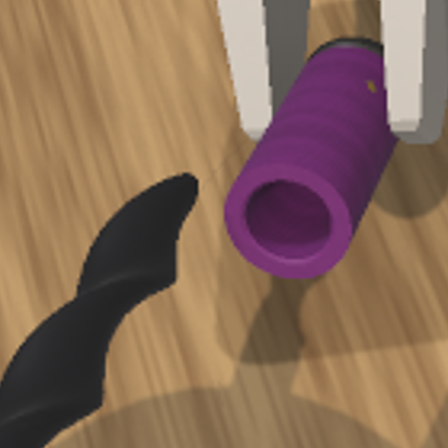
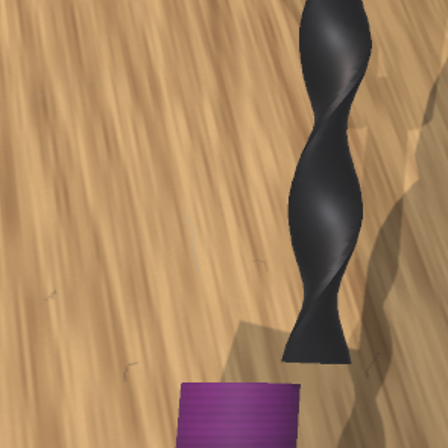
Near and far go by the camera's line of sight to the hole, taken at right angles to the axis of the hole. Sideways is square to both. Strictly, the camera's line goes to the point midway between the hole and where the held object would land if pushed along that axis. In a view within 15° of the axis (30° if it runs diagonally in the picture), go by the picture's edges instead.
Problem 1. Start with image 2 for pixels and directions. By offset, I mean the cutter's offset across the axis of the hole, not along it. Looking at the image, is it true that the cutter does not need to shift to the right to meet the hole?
Yes
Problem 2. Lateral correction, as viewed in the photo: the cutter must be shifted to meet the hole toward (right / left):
Left
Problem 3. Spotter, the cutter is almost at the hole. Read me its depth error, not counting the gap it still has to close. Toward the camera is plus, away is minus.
+6.0 mm
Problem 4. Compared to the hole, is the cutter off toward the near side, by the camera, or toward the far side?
Toward the near side, 6.0 mm.
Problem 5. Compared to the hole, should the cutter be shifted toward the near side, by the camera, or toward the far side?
Toward the far side, 6.0 mm.
